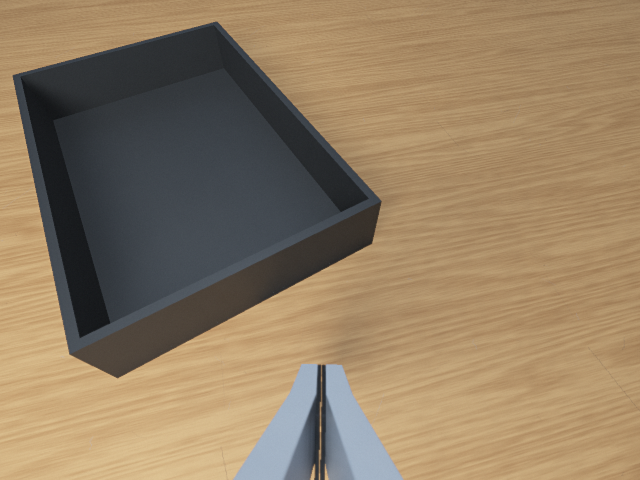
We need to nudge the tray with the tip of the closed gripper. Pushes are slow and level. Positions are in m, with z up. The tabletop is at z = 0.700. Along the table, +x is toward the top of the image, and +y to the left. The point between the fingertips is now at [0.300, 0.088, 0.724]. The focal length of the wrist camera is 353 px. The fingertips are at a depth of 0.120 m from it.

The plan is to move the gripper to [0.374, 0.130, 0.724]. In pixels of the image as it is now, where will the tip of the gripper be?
[227, 219]

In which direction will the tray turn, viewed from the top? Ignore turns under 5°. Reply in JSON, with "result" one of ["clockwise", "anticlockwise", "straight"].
{"result": "straight"}
